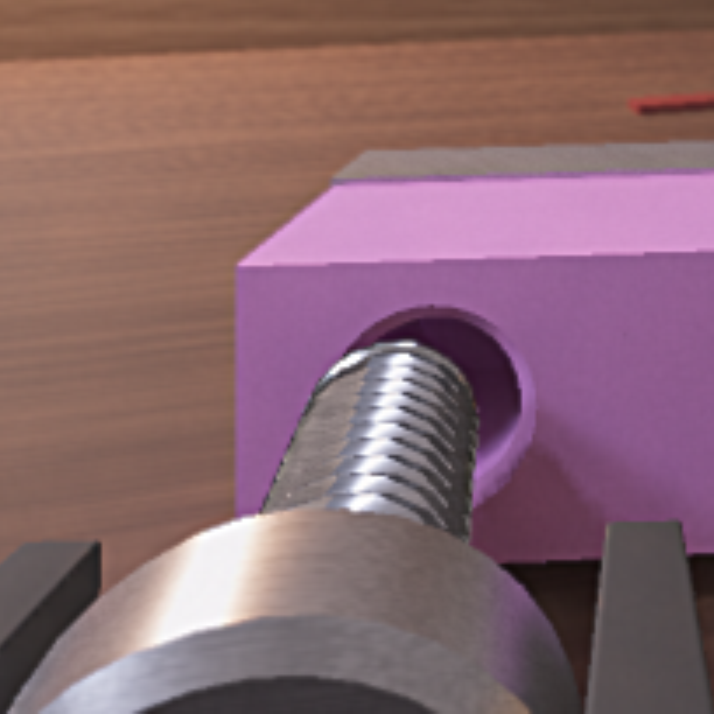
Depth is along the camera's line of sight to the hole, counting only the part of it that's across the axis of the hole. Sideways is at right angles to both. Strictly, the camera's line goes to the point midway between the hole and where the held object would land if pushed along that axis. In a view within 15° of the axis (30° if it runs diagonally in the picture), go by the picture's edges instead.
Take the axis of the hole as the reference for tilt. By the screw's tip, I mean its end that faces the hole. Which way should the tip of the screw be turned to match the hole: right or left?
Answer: Right

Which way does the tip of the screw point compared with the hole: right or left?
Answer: Left

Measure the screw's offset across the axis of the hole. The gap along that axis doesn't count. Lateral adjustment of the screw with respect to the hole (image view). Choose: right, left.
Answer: Right

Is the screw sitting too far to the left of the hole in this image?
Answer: Yes
